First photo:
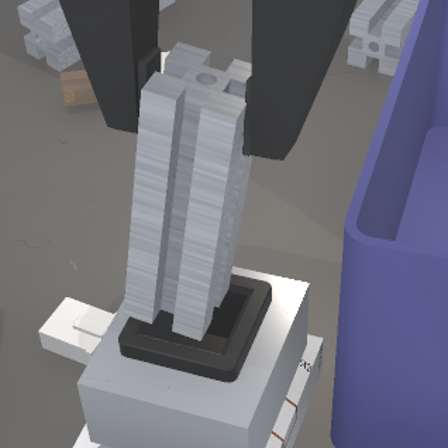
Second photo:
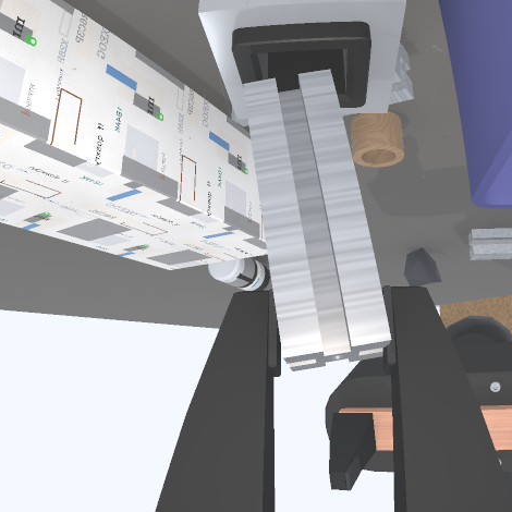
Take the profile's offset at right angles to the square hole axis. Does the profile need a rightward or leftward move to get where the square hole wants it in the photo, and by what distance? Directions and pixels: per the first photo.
Rightward, 4.4 mm
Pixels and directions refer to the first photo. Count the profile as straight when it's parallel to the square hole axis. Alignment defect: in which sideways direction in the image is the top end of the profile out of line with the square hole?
Right
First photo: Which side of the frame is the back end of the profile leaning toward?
Right
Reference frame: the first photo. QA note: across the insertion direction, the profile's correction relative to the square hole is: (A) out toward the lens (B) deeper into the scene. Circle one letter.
B
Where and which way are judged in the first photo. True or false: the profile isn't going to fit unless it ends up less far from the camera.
False
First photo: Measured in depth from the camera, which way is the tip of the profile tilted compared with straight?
Toward the camera
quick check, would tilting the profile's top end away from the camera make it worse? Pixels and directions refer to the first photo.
yes
